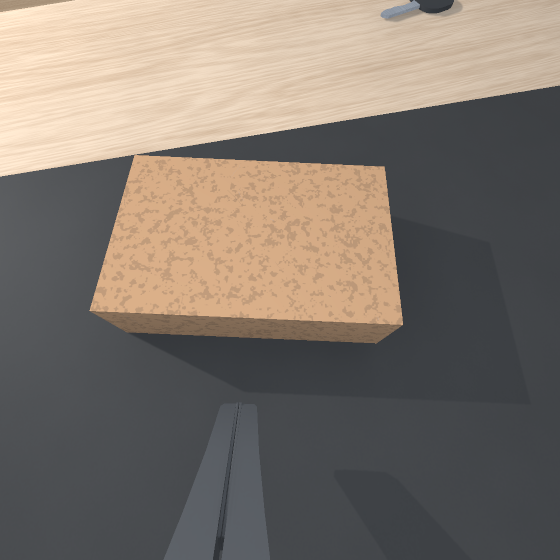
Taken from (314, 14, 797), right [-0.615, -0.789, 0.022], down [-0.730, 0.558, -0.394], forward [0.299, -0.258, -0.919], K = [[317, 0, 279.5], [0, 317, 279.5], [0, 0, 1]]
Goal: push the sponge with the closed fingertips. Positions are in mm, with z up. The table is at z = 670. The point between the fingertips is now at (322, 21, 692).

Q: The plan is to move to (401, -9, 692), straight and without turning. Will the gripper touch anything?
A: Yes.
